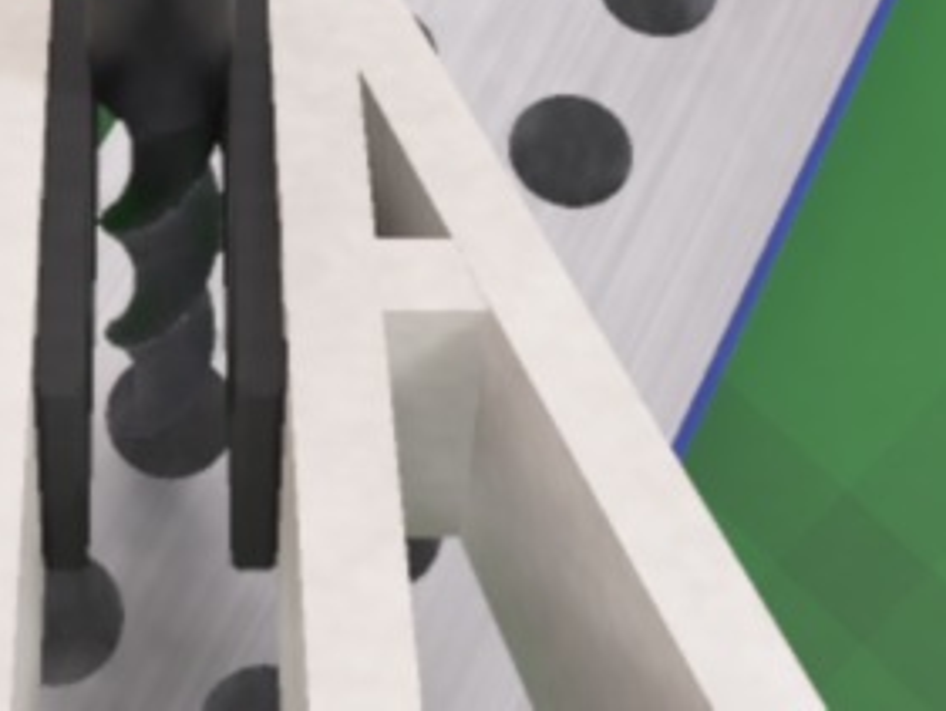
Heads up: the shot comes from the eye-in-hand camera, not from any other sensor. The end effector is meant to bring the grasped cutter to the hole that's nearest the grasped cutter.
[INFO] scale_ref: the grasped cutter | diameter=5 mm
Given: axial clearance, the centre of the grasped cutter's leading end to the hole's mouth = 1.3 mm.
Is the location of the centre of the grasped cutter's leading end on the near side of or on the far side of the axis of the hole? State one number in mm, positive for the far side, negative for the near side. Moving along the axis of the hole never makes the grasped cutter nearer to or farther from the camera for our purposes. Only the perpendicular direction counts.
+0.2
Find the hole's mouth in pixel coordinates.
[171, 414]
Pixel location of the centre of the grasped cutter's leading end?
[159, 402]
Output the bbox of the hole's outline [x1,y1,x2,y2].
[105, 352, 236, 479]
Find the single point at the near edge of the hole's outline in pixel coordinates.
[170, 479]
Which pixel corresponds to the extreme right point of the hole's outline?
[237, 415]
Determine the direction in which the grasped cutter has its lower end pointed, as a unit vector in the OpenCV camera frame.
[0.00, 0.49, 0.87]
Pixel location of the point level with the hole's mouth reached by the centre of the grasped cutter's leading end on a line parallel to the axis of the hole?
[159, 411]
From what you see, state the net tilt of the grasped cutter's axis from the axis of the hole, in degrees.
0
